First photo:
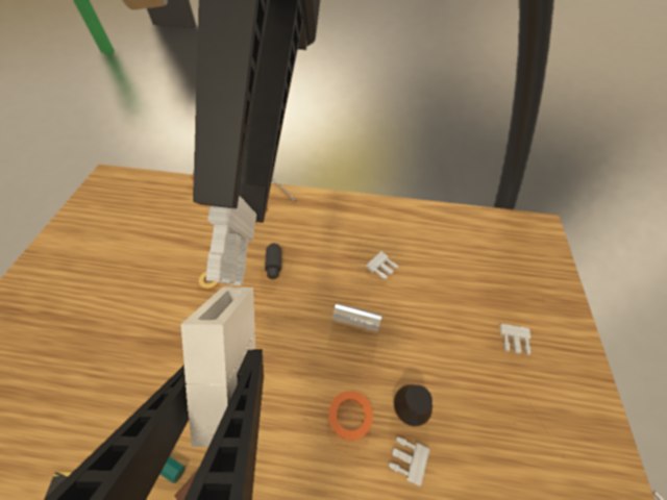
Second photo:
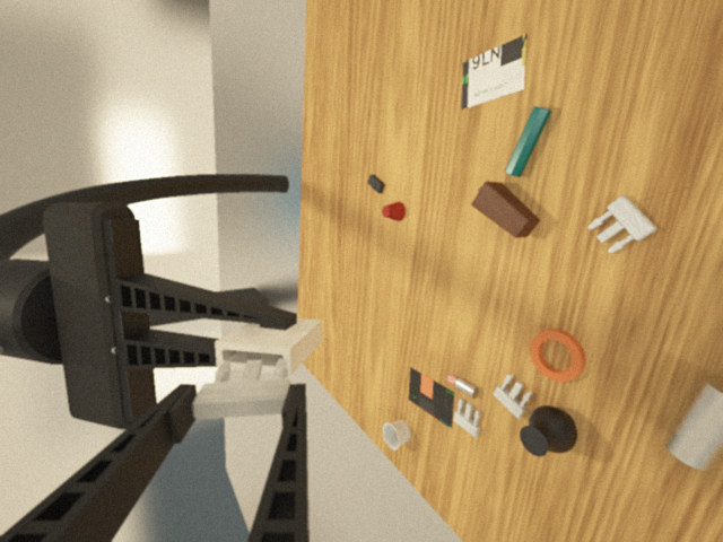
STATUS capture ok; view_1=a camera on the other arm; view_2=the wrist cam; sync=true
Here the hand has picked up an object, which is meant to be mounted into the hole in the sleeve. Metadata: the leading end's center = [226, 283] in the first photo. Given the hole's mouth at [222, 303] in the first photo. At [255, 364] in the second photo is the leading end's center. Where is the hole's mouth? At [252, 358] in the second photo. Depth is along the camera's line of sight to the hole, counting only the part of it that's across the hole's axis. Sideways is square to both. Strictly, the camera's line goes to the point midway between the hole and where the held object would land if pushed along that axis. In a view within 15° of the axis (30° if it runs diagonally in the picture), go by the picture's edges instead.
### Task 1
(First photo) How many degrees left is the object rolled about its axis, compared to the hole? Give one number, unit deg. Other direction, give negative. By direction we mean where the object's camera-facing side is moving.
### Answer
1.7

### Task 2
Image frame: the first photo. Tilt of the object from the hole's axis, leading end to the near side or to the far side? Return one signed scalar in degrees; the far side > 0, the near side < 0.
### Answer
-18.1

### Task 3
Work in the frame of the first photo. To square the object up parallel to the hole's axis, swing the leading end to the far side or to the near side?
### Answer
far side

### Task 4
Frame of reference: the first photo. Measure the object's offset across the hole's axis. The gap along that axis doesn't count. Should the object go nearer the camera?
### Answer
Yes

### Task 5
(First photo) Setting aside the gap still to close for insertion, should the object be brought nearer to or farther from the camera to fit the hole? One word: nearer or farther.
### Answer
nearer
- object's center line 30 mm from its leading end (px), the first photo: [235, 211]
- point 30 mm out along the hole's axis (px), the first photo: [218, 226]
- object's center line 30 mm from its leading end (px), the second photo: [243, 401]
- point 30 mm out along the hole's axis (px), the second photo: [215, 386]
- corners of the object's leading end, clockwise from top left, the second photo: [223, 360], [285, 358], [285, 368], [223, 370]
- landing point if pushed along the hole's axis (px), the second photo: [261, 359]
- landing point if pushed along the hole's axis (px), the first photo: [226, 298]
